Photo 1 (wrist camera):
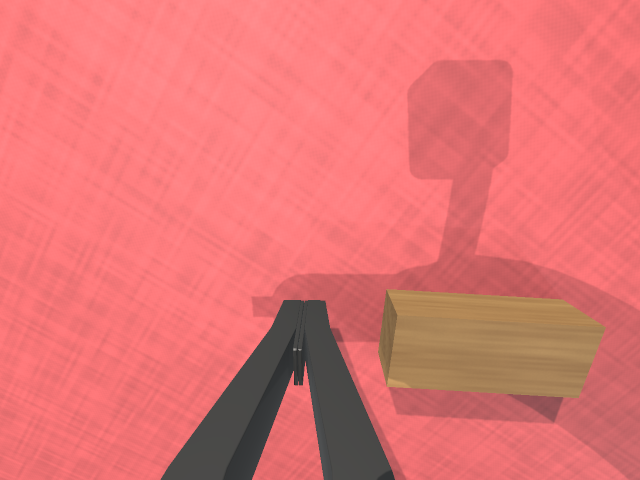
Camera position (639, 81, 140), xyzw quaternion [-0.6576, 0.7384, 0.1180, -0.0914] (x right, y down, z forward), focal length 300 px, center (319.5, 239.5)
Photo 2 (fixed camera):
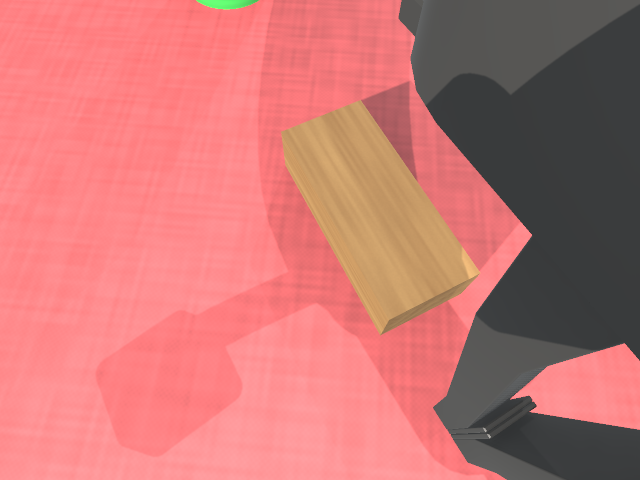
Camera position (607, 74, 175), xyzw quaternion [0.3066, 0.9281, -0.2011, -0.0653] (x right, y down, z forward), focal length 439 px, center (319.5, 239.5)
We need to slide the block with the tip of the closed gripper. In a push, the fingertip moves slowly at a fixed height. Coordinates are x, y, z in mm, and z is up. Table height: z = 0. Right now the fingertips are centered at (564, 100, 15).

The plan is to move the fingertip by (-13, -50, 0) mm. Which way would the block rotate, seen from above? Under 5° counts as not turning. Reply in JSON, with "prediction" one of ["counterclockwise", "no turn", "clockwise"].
{"prediction": "no turn"}

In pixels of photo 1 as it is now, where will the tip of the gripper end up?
(412, 329)

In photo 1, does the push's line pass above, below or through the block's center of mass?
Through it

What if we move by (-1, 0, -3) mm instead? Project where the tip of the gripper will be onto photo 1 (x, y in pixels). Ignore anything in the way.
(306, 314)

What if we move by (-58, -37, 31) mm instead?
(404, 465)

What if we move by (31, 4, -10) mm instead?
(289, 248)

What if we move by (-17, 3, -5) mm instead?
(304, 340)

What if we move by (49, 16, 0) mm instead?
(253, 219)

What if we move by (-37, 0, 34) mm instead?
(311, 440)

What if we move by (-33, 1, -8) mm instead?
(312, 361)
